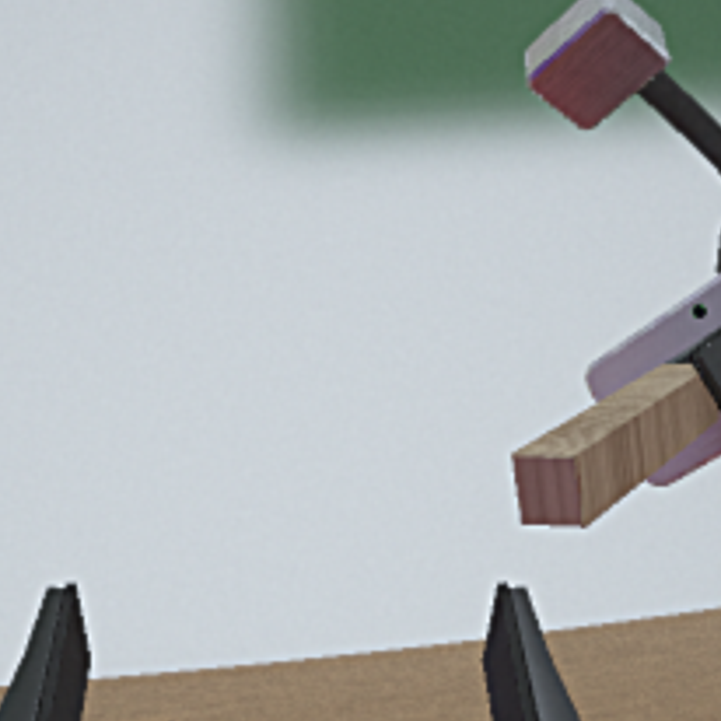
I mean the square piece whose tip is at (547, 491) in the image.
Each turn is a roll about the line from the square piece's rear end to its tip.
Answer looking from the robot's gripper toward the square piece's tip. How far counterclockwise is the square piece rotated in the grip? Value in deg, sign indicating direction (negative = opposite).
28

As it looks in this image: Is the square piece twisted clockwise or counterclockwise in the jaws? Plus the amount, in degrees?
28° clockwise

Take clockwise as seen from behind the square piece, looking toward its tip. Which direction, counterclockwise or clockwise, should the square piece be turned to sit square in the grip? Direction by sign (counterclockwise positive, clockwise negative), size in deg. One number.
-28
